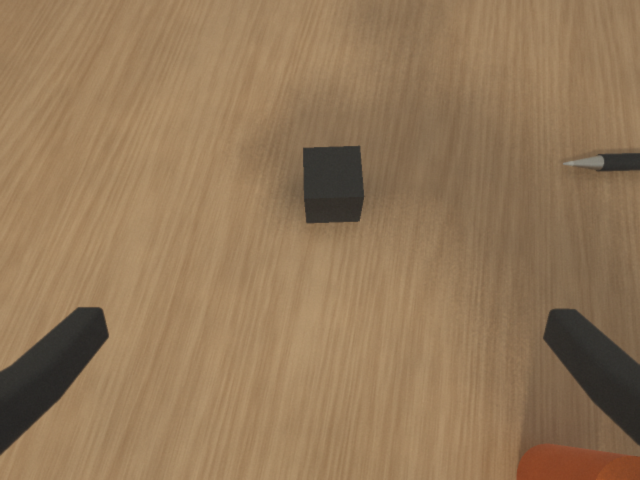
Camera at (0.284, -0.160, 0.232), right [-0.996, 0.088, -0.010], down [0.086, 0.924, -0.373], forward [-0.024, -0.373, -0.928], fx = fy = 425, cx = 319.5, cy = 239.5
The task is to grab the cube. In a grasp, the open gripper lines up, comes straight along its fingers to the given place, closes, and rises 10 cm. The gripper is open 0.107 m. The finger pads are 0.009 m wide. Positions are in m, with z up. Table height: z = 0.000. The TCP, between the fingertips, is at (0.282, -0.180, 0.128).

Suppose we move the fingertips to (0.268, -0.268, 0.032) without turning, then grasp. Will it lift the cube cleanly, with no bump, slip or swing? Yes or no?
Yes

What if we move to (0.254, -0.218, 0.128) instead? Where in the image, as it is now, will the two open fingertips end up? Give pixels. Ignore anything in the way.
(223, 178) and (608, 178)

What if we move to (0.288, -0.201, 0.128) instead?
(93, 243) and (501, 244)

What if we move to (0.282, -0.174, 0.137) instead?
(85, 341) and (572, 343)

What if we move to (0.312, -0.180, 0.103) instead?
(45, 348) and (406, 349)

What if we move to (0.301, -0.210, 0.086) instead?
(118, 266) and (415, 267)

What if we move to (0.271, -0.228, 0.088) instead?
(199, 212) and (486, 213)

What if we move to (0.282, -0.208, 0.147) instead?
(78, 184) and (551, 184)
